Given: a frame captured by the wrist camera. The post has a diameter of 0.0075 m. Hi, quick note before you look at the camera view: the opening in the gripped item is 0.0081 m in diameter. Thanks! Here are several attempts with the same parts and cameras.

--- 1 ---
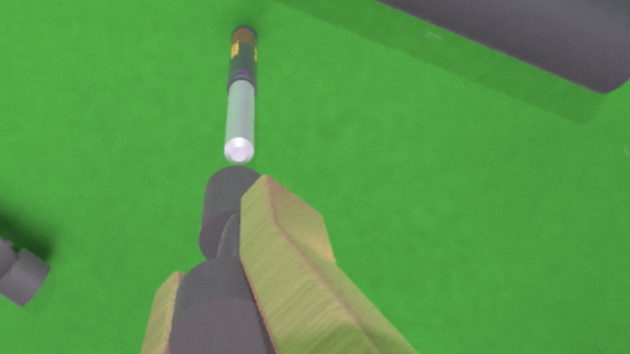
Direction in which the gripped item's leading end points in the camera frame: [0.00, -0.56, 0.83]

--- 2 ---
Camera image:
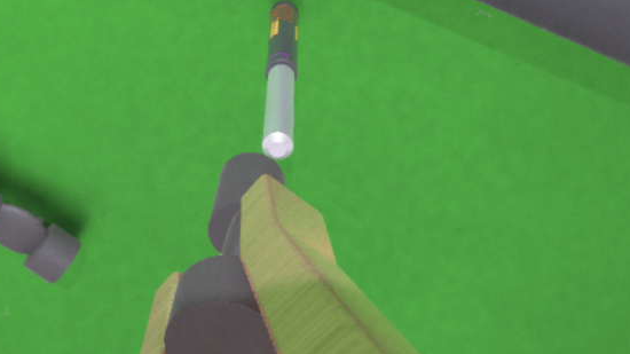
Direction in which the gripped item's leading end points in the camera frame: [0.08, -0.61, 0.78]

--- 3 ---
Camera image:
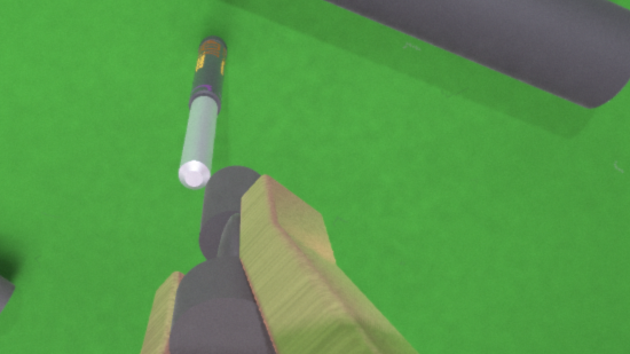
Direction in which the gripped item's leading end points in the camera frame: [0.00, -0.56, 0.83]

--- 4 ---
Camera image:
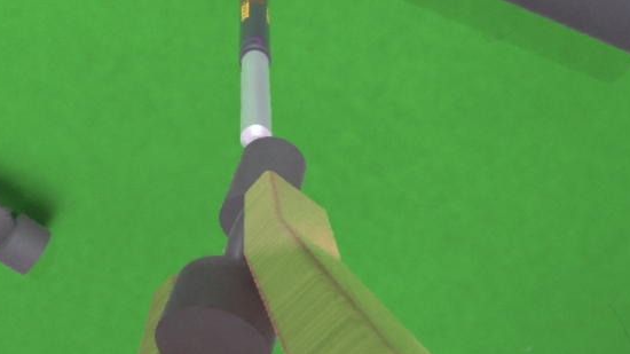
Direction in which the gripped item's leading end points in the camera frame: [0.21, -0.68, 0.70]
